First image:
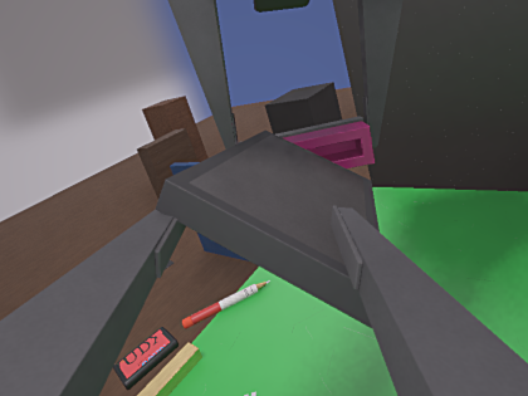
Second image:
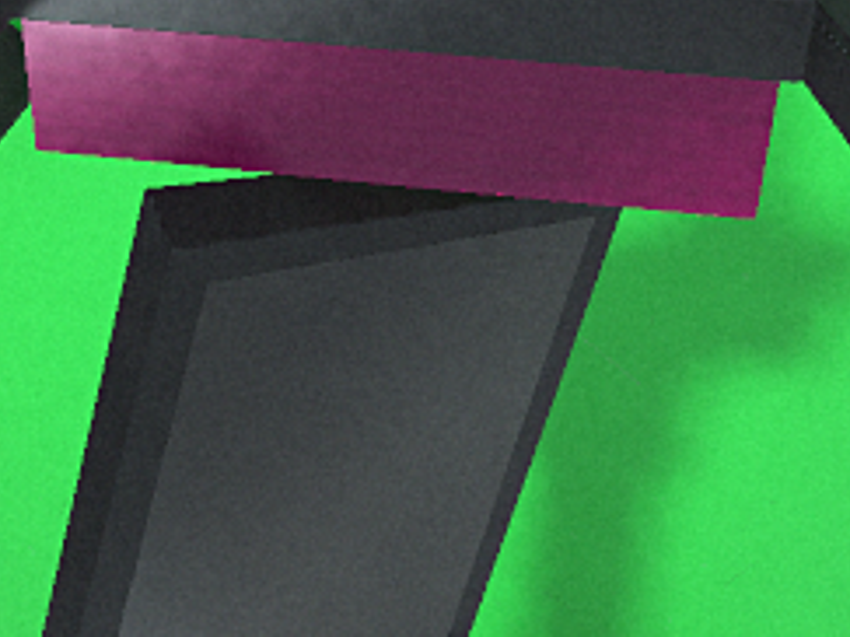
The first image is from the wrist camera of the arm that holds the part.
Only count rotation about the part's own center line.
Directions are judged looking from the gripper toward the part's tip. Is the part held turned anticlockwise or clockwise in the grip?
clockwise

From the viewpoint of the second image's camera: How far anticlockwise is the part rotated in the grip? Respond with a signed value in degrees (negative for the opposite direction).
+21

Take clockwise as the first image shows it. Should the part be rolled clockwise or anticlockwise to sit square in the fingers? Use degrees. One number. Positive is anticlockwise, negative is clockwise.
+21
